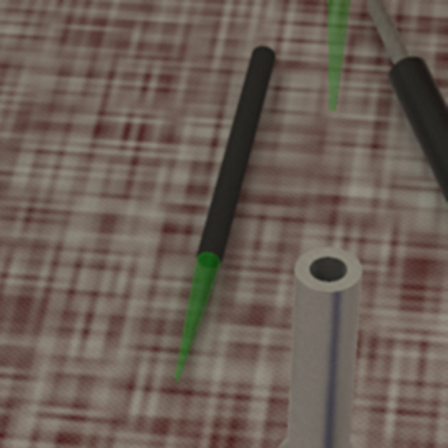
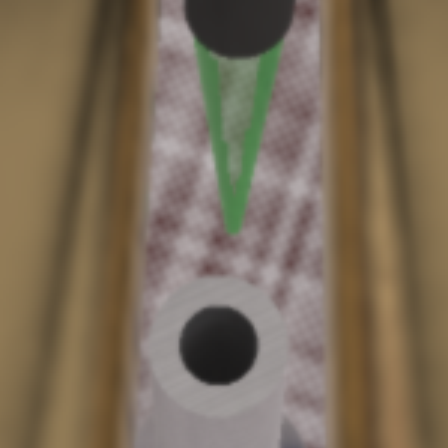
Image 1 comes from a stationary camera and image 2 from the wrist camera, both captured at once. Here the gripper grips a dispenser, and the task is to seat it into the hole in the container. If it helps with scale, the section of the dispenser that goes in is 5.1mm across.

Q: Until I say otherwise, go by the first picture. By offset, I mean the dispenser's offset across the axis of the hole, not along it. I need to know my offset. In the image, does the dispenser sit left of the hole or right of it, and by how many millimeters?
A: Left of it, 0.7 mm
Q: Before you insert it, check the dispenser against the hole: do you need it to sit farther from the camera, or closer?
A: Farther
